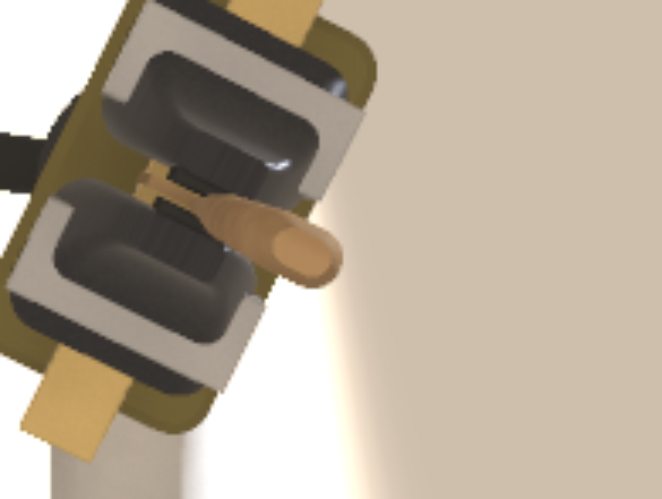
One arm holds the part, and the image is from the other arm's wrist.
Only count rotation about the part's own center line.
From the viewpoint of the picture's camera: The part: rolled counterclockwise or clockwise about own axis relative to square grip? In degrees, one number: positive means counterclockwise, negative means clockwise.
0
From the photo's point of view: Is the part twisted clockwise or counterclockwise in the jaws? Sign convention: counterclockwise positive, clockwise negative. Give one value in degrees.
0
